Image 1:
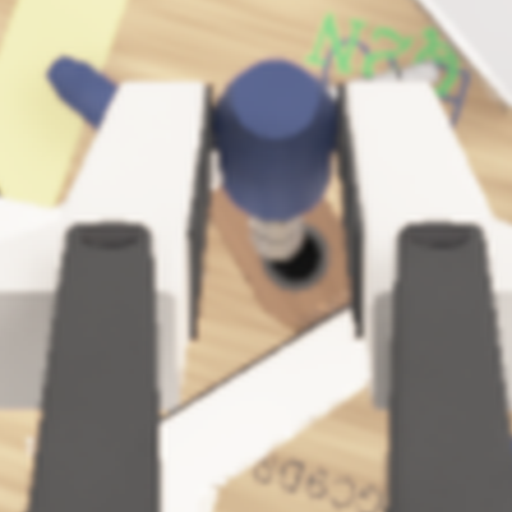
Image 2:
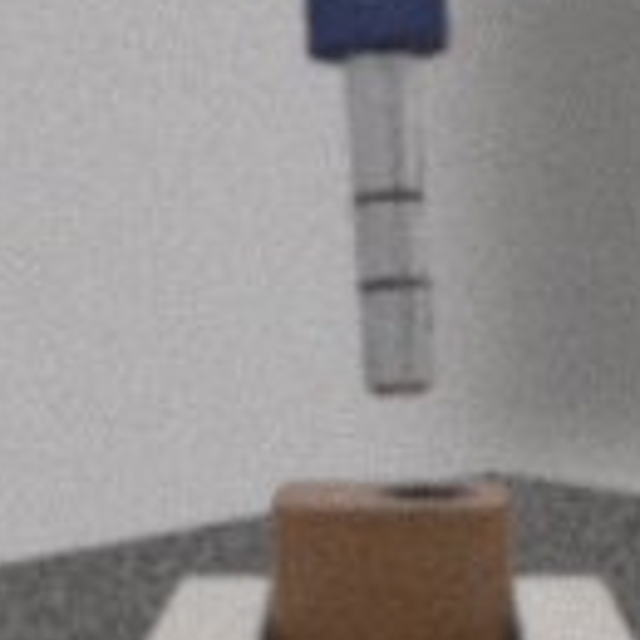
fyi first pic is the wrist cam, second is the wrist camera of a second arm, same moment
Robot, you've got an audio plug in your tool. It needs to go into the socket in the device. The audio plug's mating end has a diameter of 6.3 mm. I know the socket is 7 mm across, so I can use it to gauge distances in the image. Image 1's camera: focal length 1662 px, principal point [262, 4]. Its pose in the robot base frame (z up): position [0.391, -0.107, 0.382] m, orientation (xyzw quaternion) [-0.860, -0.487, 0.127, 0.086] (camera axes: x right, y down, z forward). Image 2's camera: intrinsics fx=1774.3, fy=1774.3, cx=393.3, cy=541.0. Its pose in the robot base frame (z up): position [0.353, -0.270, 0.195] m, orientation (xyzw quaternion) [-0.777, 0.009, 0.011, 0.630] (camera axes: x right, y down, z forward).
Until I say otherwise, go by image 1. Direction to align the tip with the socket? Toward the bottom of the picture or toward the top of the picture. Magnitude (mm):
down, 1.7 mm
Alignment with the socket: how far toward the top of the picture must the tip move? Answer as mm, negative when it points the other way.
-1.7
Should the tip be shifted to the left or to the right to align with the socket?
right
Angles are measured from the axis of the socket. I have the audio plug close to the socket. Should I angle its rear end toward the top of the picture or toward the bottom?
Bottom
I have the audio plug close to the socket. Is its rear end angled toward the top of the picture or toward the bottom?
Top
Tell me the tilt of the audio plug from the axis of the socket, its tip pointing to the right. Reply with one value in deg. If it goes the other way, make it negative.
-6
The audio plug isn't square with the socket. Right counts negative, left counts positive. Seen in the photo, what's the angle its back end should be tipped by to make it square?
6°
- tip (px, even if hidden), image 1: [276, 235]
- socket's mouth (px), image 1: [295, 256]
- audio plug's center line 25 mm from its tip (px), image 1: [275, 178]
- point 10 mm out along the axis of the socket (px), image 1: [287, 247]
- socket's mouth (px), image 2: [426, 492]
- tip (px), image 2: [400, 395]
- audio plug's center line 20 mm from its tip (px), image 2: [386, 166]
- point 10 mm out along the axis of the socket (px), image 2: [426, 380]
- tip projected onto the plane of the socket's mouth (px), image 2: [400, 493]
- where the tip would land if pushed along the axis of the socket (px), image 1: [283, 243]
